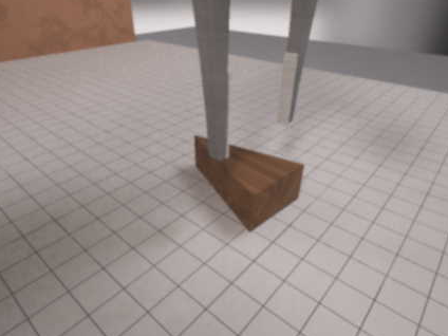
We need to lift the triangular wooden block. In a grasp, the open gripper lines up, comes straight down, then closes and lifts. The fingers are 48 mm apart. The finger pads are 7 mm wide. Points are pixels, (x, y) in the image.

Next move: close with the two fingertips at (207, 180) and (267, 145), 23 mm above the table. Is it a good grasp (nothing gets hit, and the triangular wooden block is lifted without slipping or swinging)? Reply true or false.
false
